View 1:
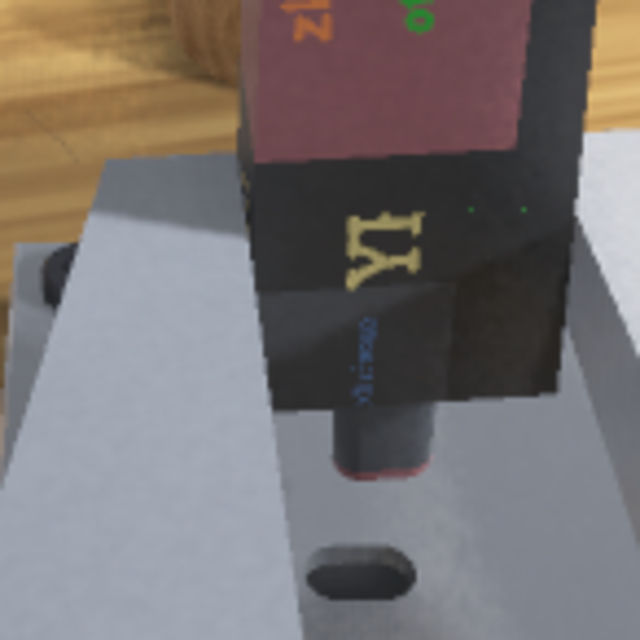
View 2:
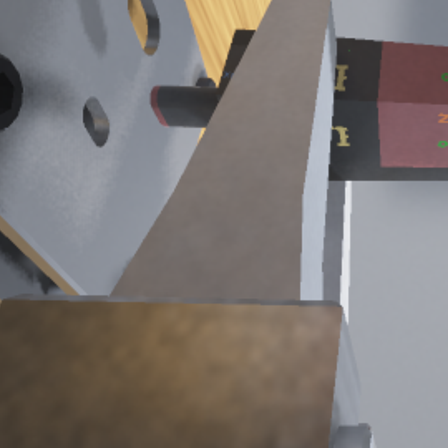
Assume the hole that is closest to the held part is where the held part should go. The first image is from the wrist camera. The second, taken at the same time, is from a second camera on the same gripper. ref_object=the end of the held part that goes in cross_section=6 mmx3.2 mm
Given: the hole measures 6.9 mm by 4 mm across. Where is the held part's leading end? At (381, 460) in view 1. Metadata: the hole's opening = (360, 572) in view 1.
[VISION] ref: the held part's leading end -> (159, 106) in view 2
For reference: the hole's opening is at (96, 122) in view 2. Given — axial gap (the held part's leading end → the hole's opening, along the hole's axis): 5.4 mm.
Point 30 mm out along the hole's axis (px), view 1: (419, 182)
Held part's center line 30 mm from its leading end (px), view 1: (407, 43)
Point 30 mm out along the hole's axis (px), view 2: (362, 142)
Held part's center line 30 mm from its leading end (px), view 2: (409, 115)
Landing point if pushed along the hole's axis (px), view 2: (112, 102)
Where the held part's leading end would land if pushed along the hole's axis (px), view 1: (372, 518)
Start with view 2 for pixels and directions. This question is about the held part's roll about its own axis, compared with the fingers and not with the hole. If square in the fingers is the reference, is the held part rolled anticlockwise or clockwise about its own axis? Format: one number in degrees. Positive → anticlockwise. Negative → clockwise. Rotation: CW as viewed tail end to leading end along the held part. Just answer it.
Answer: 0
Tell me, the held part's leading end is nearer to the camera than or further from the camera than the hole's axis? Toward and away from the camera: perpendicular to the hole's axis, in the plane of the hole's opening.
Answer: Further
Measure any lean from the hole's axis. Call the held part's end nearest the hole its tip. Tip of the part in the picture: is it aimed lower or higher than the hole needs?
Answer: lower
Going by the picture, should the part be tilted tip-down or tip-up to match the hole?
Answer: tip-up
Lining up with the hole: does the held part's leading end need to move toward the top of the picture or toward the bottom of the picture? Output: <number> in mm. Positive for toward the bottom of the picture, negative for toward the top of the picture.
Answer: 2
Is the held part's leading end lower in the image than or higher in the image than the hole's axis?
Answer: Higher
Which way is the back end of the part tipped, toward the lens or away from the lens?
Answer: Toward the lens
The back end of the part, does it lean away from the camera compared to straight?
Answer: No
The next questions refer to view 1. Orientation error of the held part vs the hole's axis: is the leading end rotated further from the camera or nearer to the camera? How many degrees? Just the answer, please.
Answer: Further, 1°
